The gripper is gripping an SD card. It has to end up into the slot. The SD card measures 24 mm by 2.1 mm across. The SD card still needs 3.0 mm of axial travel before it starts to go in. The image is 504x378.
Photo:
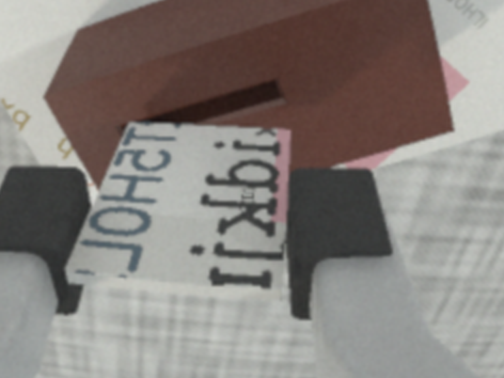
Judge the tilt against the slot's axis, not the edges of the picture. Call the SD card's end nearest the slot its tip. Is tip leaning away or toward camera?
away

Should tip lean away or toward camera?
toward

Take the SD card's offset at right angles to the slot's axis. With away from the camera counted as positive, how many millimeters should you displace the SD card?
-0.8 mm

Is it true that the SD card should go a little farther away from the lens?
No

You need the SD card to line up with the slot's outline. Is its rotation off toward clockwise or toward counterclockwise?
It's off toward clockwise.

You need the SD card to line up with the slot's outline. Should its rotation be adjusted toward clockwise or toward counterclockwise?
It should be adjusted toward counterclockwise.

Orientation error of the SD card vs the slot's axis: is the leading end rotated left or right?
right

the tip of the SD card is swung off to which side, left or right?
right
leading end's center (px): [209, 131]
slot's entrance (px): [199, 114]
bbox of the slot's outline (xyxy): [120, 81, 282, 145]
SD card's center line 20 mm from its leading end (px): [187, 217]
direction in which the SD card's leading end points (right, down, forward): [0.09, -0.49, 0.87]
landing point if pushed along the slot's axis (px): [209, 120]
